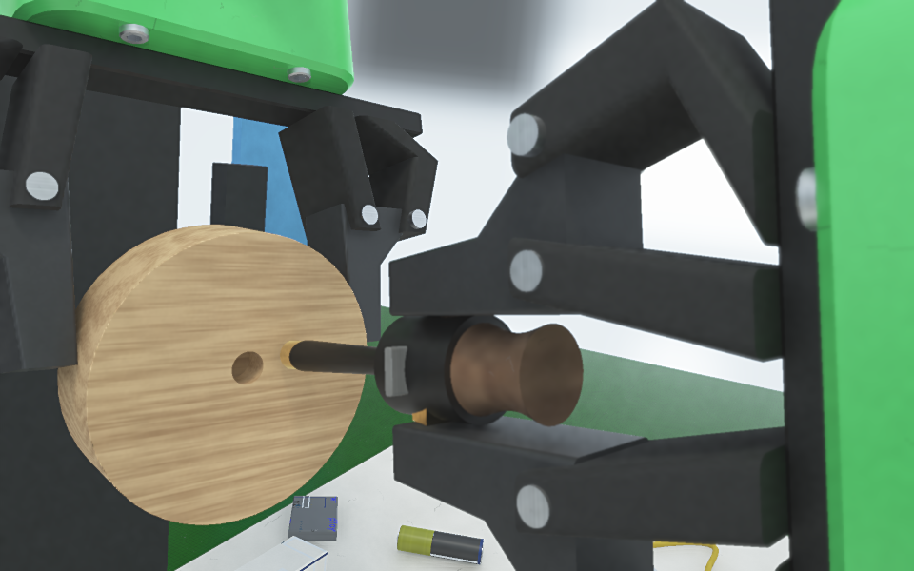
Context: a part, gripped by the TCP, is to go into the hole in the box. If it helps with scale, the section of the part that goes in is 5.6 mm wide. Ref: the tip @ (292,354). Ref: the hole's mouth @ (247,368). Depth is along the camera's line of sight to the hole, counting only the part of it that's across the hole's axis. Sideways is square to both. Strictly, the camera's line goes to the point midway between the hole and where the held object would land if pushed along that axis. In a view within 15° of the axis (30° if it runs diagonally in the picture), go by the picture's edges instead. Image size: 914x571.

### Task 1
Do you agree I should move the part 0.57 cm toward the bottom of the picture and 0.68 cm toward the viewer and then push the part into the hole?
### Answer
Not yet. Tilt the part's tail end 9° toward the bottom of the picture and 6° away from the viewer, pivoting on its tip. Then make that move, and slide it straight in.
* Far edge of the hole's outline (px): (261,373)
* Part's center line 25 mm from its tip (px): (369,360)
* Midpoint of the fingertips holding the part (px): (432,365)
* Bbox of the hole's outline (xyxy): [231, 351, 263, 384]
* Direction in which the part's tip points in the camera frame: [-0.69, 0.03, 0.72]
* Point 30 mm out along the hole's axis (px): (340,413)
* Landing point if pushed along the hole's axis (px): (289,353)
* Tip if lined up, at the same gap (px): (250,369)
